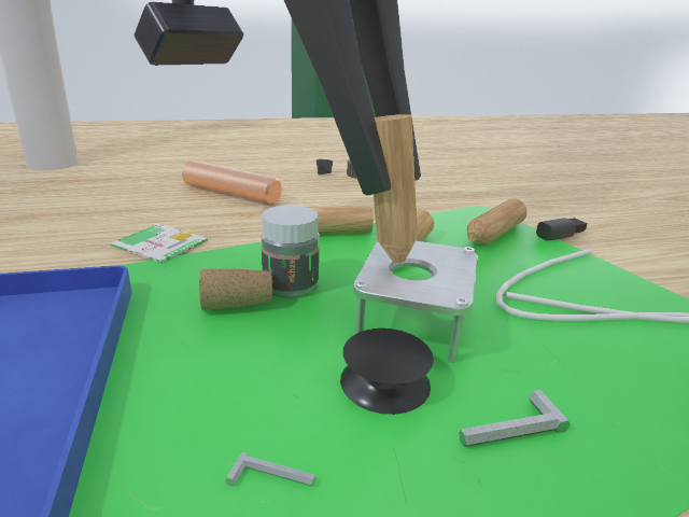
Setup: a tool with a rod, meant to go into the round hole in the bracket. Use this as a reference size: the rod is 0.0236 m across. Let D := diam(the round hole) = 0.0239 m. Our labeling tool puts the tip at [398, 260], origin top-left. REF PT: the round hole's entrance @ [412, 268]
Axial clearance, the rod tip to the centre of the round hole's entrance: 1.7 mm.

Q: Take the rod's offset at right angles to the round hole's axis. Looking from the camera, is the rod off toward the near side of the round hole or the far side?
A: Far side
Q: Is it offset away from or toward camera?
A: Away
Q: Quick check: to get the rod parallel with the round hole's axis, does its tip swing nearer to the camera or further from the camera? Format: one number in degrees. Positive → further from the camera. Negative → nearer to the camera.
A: +4
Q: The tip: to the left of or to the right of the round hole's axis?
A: left
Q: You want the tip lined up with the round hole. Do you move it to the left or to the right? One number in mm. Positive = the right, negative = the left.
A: +8.7
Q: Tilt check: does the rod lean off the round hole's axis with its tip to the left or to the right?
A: right
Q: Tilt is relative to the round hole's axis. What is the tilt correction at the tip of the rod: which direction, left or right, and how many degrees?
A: Left, 9°
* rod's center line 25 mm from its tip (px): [396, 219]
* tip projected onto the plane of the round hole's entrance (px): [398, 262]
